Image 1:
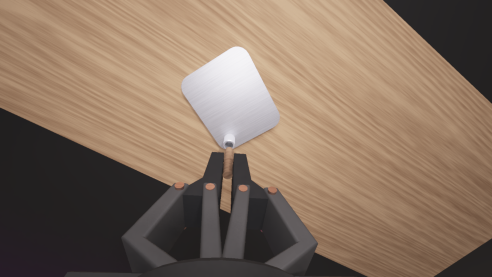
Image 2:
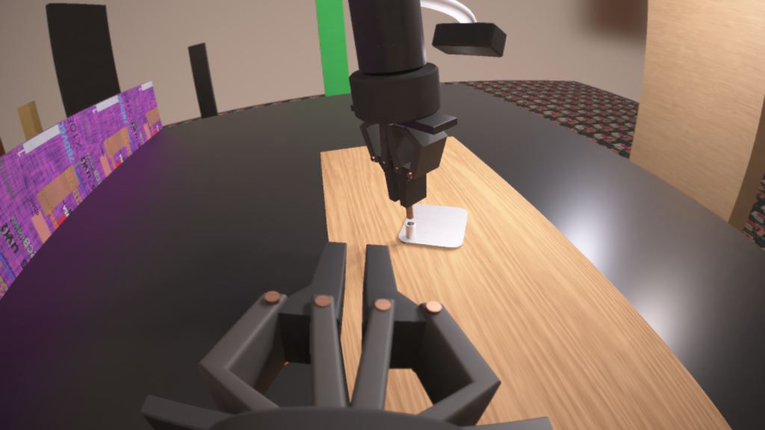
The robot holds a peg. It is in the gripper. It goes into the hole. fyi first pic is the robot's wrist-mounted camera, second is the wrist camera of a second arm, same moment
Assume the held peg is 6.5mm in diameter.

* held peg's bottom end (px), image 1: (229, 150)
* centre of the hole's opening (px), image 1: (228, 145)
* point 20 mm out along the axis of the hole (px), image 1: (227, 157)
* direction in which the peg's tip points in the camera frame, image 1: [-0.03, -0.47, 0.88]
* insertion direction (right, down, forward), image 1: [-0.03, -0.39, 0.92]
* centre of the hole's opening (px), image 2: (410, 223)
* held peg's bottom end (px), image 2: (410, 217)
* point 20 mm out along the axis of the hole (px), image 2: (410, 204)
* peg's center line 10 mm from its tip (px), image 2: (409, 208)
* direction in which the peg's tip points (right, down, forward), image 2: [0.13, 0.82, 0.56]
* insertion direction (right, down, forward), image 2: [0.06, 0.86, 0.51]
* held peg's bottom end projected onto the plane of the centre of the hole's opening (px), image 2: (410, 224)
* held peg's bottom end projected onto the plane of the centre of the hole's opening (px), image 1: (229, 146)

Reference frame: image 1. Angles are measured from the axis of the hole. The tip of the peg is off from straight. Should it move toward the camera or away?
away

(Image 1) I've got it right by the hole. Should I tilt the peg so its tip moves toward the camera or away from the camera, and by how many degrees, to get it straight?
Tip away from the camera, 5.3°

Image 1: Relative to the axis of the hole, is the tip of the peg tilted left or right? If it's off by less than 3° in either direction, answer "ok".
ok
